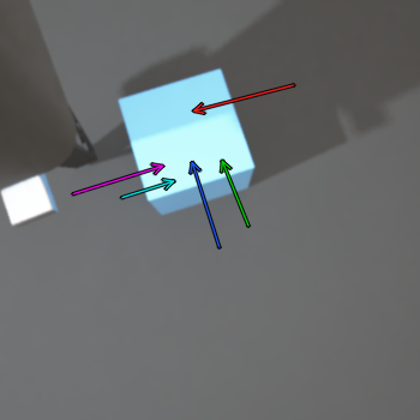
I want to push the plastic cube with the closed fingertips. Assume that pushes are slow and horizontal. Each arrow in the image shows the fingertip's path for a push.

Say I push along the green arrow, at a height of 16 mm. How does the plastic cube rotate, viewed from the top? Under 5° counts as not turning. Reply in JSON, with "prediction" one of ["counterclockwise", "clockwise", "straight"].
{"prediction": "counterclockwise"}

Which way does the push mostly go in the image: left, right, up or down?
up

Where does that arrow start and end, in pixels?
From [248, 226] to [222, 161]
